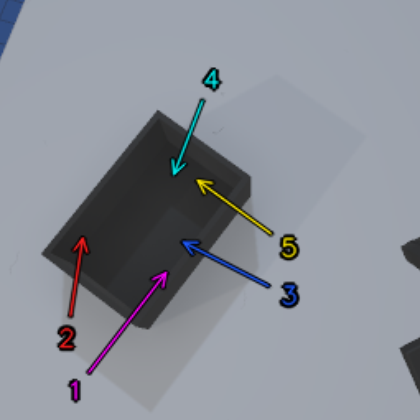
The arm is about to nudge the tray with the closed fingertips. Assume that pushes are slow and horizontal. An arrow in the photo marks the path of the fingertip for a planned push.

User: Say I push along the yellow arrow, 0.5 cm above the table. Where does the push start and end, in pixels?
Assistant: From (271, 233) to (197, 180)

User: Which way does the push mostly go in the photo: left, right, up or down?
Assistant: left

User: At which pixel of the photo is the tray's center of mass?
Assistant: (154, 224)

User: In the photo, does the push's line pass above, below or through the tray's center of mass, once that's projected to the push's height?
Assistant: Above it

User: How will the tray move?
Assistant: It slides, and turns counterclockwise by about 25° (seen from above).
